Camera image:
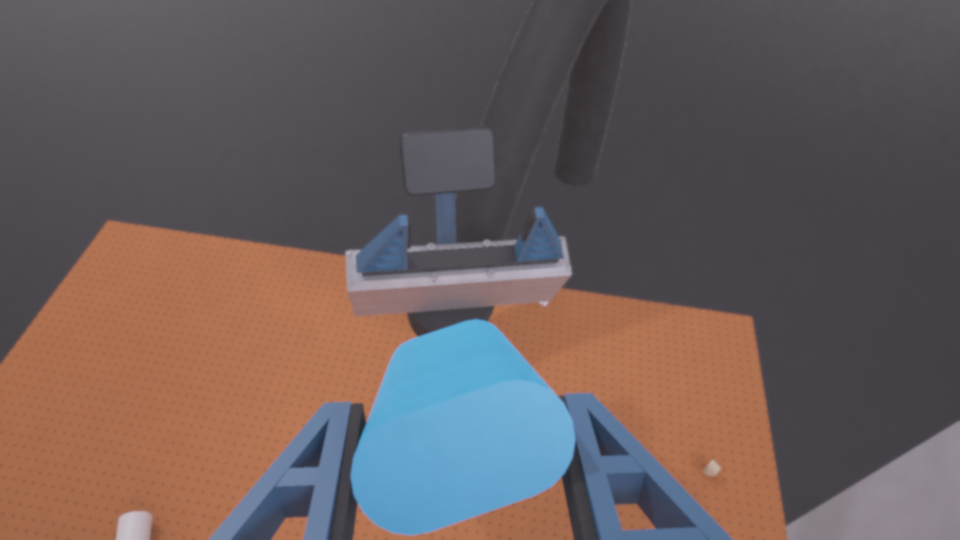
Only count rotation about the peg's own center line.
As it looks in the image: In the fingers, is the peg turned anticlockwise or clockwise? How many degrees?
anticlockwise, 16°
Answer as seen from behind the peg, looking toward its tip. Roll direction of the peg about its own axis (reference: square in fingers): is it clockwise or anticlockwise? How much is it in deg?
anticlockwise, 16°
